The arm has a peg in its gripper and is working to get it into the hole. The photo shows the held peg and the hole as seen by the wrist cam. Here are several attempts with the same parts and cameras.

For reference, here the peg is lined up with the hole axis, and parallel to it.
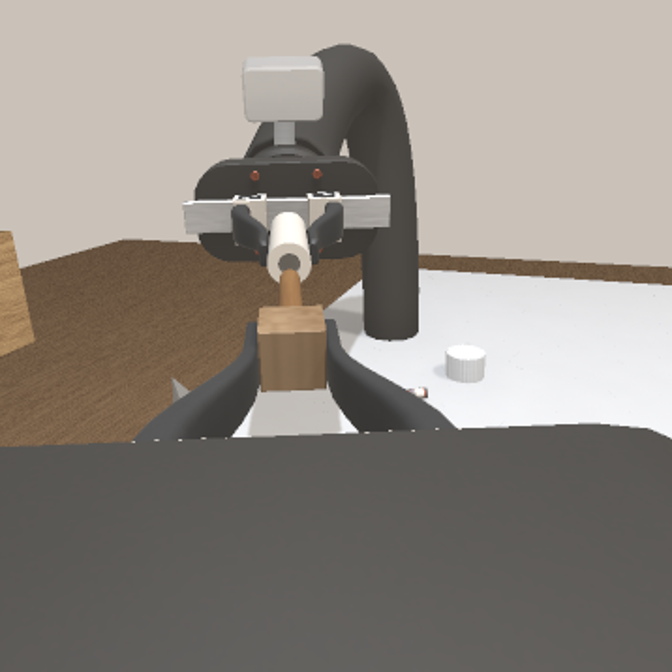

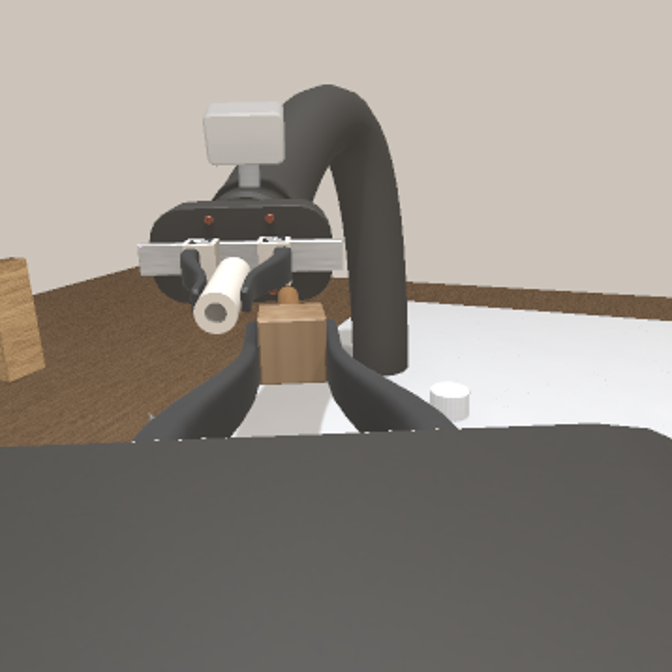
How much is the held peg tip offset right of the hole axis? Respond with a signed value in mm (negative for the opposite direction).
24.2
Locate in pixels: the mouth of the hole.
(215, 313)
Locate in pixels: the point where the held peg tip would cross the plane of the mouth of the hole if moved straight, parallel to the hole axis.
(288, 285)
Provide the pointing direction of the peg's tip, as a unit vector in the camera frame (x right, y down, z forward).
[-0.04, -0.20, 0.98]

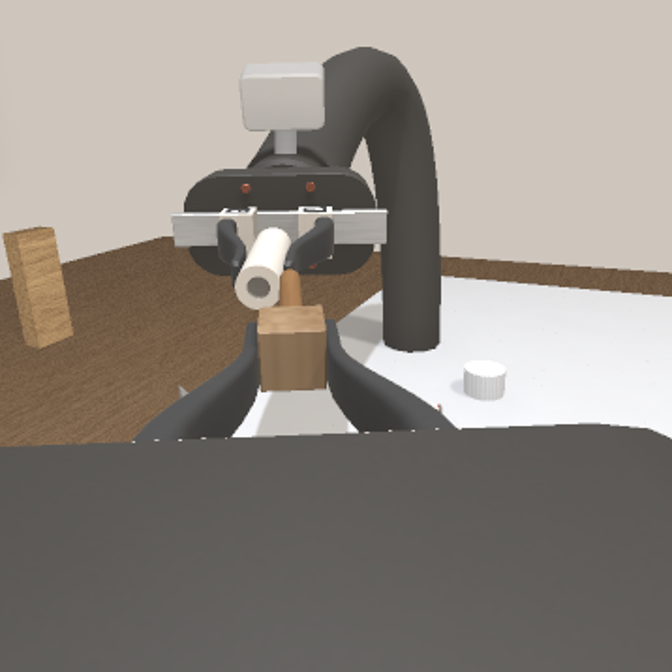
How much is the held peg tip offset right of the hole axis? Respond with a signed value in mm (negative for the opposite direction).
10.1
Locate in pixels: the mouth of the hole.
(258, 287)
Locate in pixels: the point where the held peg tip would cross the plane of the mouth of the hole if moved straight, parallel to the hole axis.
(290, 276)
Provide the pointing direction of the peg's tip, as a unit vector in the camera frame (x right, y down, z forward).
[-0.03, -0.34, 0.94]
